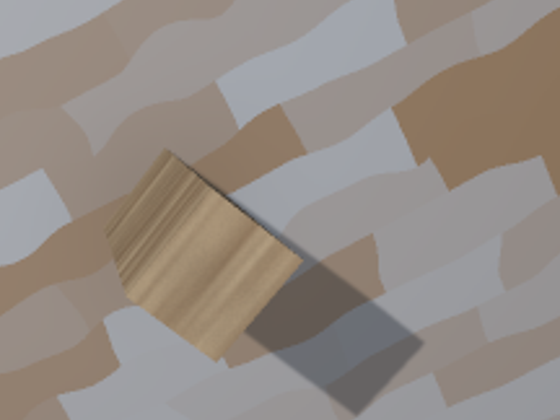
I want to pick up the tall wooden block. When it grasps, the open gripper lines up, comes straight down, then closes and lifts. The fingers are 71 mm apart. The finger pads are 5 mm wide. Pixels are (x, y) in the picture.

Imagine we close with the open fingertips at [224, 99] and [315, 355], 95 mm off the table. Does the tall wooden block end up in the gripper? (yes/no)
no
